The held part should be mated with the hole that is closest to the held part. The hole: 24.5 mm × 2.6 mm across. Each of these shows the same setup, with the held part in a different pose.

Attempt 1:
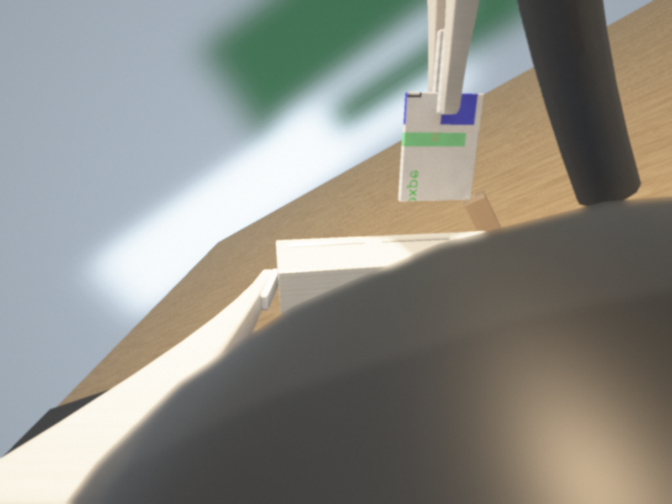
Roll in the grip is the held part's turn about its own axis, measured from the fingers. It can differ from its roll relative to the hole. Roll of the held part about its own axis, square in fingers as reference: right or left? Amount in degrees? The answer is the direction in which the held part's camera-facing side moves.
0°
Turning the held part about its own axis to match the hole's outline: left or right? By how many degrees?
0°
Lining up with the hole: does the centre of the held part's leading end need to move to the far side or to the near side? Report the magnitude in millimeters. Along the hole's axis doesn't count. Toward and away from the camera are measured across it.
2.0 mm to the near side
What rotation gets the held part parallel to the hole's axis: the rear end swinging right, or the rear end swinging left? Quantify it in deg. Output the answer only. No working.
0°
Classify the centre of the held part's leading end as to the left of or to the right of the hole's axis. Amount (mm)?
4.3 mm right

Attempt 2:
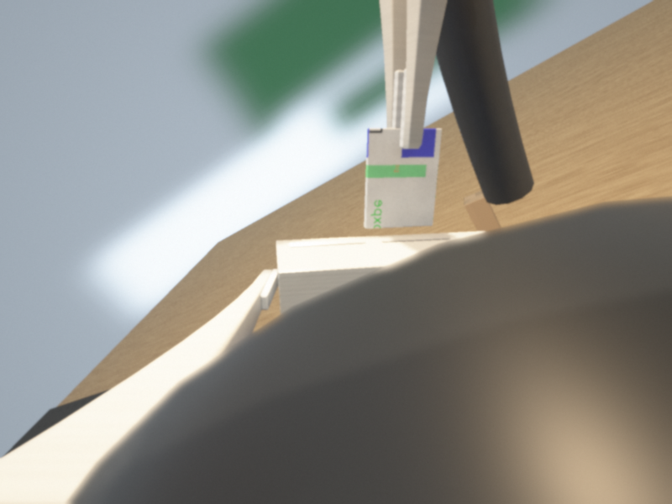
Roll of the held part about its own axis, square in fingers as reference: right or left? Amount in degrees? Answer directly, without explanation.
13° left
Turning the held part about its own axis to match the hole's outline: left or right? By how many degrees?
0°
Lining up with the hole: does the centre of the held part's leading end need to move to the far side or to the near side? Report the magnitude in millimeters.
3.5 mm to the near side
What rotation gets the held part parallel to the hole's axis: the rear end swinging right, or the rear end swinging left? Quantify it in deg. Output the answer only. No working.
0°
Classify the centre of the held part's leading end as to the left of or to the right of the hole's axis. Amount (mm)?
6.6 mm left

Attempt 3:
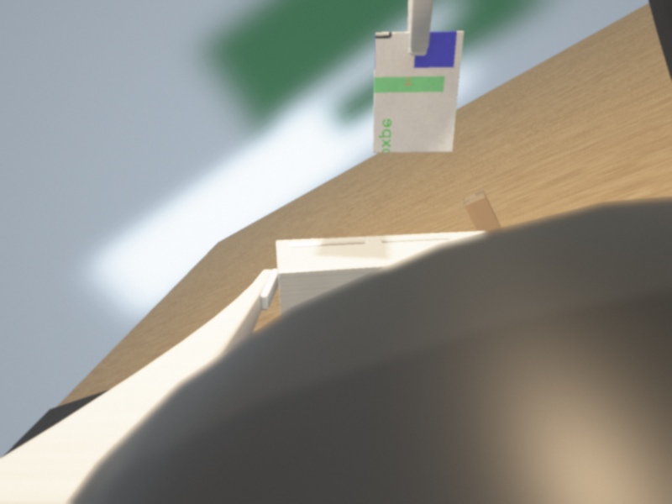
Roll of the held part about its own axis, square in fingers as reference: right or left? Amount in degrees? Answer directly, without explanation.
4° right
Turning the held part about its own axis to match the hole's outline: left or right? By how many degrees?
12° right
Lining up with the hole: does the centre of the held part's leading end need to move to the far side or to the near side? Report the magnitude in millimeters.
1.8 mm to the far side
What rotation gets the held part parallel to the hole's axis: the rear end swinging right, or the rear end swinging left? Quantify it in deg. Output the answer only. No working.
1° right
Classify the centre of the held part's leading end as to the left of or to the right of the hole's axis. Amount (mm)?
3.9 mm left

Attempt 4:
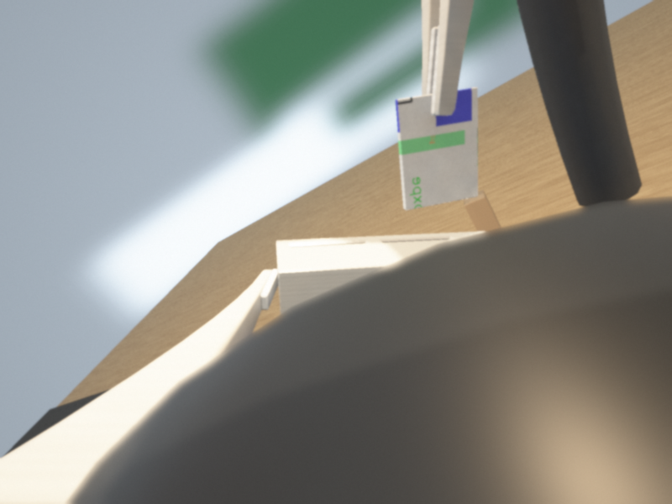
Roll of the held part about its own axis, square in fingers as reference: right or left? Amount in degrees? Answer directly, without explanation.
0°
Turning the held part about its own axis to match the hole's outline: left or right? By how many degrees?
0°
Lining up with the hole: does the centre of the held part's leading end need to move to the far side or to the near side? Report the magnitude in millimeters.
1.6 mm to the far side
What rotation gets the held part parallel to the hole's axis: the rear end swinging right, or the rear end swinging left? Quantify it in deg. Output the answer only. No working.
8° right
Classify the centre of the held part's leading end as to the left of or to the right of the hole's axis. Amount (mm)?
6.3 mm right

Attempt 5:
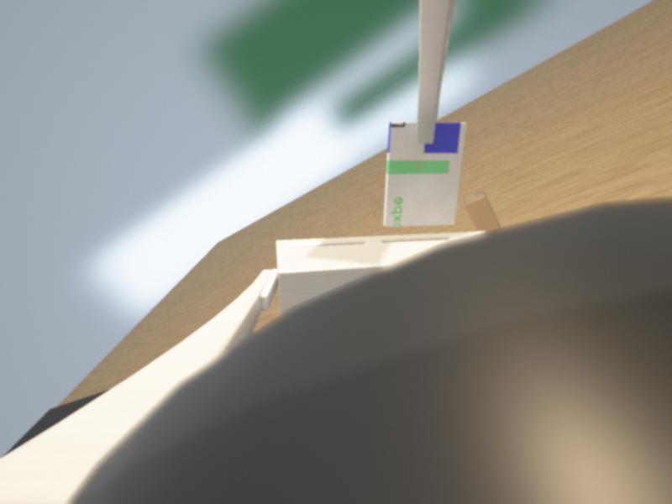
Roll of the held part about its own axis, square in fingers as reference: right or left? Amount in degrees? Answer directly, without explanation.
27° right
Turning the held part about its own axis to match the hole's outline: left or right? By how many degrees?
0°
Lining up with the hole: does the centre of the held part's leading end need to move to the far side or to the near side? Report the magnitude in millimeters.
0.0 mm
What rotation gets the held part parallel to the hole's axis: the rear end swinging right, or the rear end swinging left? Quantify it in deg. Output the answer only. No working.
0°
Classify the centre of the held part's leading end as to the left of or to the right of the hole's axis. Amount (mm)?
0.1 mm right

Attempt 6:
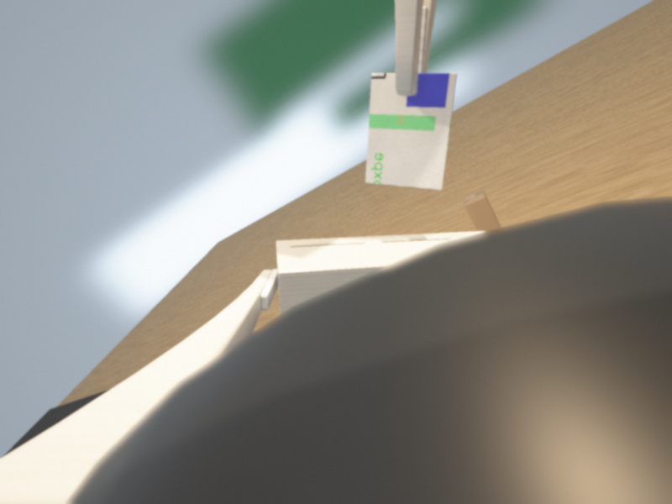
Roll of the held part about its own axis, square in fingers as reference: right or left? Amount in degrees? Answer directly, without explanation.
8° right
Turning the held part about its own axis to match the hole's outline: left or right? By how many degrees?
31° right
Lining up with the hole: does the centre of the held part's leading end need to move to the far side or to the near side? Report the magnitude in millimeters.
2.5 mm to the far side
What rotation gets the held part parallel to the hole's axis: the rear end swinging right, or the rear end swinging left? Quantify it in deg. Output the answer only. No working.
2° left
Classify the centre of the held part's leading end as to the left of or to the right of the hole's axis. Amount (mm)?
6.0 mm left

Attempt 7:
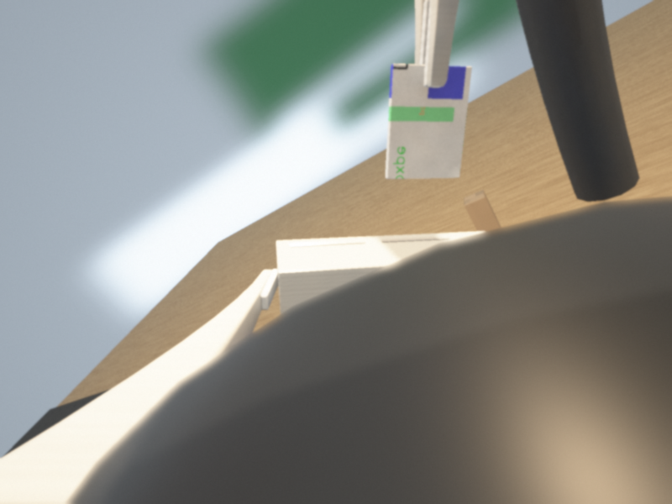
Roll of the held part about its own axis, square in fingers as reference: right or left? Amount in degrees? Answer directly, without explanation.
0°
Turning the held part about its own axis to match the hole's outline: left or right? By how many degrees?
0°
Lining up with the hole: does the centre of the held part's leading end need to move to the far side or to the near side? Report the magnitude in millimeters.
0.0 mm
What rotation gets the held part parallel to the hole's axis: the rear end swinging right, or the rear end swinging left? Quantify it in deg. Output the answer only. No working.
0°
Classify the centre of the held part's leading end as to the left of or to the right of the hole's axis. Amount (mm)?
0.0 mm

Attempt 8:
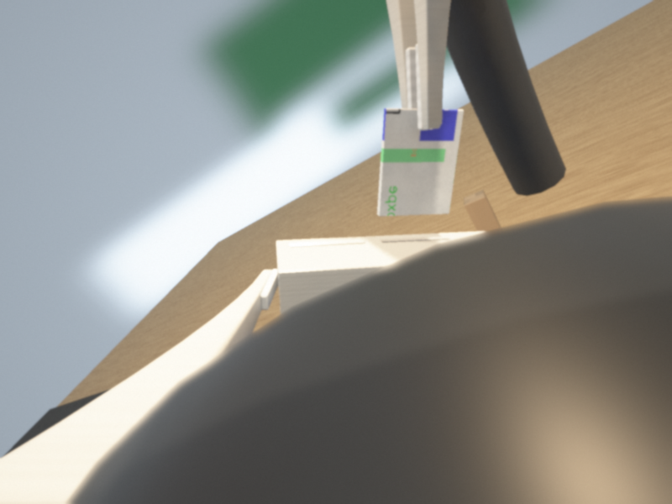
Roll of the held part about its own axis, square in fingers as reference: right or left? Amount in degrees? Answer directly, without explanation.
10° left
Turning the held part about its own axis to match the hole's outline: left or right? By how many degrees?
1° left
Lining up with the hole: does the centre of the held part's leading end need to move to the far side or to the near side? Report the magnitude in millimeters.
0.7 mm to the far side
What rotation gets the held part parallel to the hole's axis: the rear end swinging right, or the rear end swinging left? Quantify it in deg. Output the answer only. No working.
1° left
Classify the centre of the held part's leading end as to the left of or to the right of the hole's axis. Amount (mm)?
2.0 mm left
